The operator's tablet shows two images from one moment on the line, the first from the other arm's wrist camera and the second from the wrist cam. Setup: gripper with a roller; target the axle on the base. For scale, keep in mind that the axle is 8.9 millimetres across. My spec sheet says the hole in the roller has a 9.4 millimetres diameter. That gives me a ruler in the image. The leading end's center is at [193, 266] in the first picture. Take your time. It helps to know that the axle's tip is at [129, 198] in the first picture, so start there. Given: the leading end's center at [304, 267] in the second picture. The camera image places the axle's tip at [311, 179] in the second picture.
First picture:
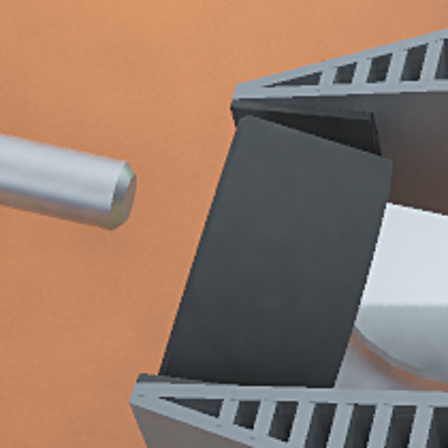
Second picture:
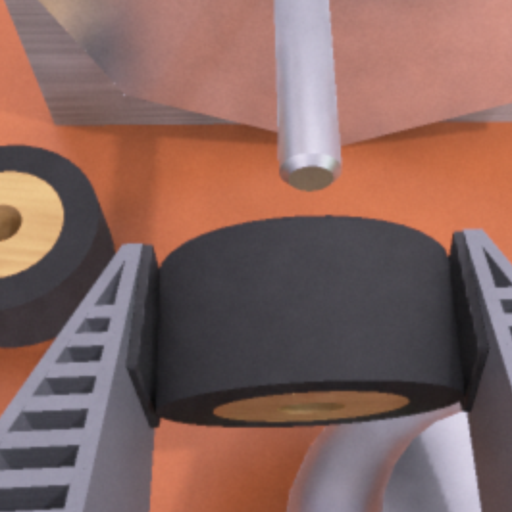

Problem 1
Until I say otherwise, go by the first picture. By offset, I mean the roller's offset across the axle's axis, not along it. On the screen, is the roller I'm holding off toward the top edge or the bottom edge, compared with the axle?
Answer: bottom
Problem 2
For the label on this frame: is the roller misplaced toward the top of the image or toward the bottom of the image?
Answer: Bottom
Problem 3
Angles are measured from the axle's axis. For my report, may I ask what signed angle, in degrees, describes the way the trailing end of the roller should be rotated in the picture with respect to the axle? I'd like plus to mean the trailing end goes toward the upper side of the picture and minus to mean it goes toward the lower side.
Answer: +5°
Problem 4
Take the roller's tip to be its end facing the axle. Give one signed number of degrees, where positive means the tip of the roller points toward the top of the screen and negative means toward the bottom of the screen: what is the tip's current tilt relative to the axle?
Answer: 5
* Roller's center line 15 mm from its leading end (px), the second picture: [309, 369]
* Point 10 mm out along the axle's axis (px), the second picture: [314, 240]
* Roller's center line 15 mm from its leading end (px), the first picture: [304, 301]
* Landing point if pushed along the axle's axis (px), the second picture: [302, 216]
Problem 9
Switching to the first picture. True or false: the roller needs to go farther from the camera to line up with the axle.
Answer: False
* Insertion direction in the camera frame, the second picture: [-0.06, -0.86, 0.50]
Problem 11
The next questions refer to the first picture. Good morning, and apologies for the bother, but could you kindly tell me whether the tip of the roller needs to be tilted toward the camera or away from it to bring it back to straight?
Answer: Away
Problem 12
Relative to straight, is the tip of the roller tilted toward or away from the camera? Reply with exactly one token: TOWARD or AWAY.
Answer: TOWARD
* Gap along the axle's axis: 8.8 mm
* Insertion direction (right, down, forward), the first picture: [-0.97, -0.20, 0.13]
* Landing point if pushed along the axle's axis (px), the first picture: [128, 251]
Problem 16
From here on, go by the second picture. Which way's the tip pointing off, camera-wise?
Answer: Toward the camera.
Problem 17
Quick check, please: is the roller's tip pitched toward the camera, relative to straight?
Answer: Yes
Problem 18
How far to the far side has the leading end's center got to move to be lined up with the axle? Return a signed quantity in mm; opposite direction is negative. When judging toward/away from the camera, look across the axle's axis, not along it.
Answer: -10.0
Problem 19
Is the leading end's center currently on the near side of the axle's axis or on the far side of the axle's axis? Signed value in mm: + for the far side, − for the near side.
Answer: 10.0
